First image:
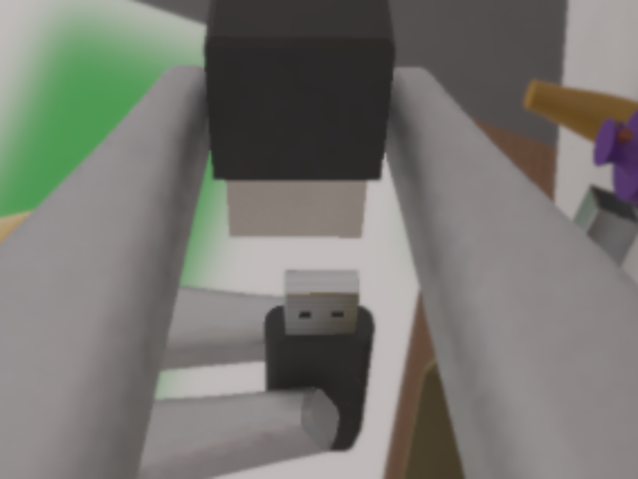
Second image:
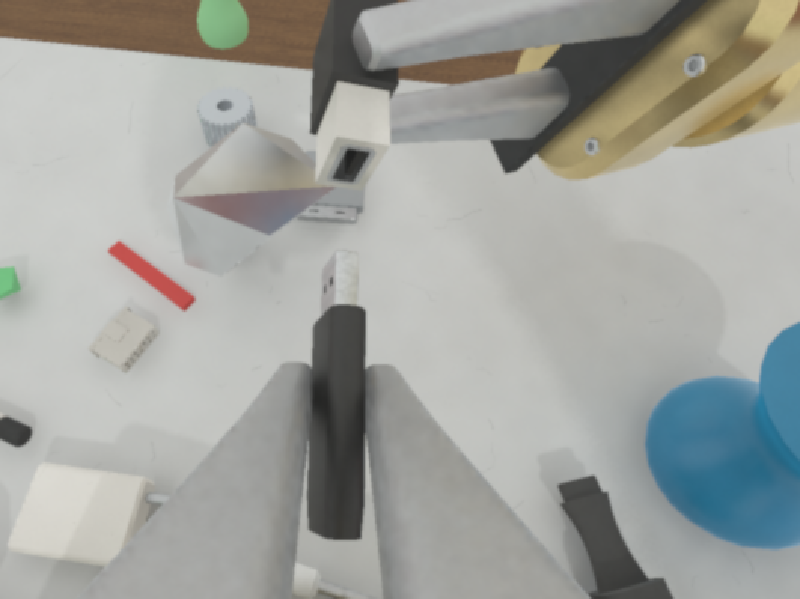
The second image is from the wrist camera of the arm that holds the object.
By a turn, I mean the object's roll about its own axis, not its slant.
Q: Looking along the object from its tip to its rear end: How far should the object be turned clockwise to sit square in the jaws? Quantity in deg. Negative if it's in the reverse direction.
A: +15.0
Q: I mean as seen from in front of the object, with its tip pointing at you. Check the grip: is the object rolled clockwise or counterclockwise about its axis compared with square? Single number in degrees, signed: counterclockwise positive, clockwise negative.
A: +15.0
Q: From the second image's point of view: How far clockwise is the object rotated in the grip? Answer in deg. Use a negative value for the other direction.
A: +15.0
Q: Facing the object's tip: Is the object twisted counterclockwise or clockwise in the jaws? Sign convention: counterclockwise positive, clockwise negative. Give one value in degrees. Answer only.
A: +15.0
